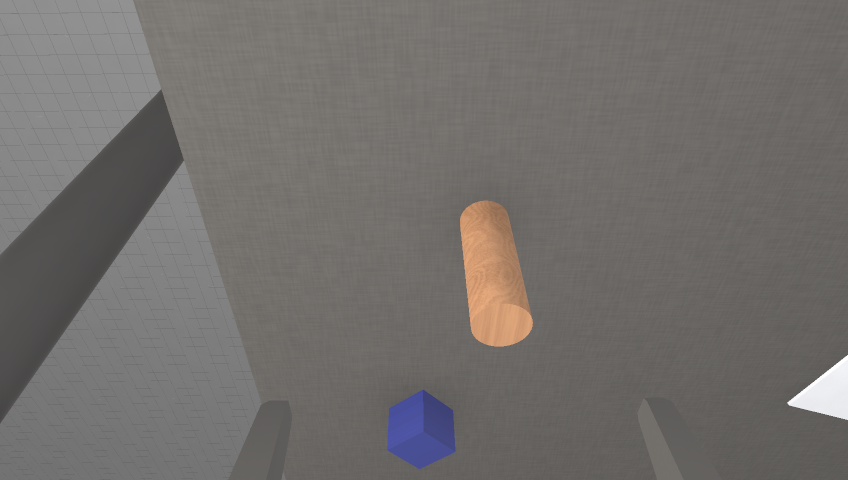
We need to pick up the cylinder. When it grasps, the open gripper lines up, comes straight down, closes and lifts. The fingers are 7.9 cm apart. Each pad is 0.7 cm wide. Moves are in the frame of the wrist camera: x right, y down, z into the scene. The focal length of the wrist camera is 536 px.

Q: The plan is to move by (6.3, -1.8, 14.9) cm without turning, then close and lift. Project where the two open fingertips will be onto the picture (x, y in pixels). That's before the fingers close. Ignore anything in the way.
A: (489, 278) and (645, 277)

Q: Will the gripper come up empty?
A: Yes
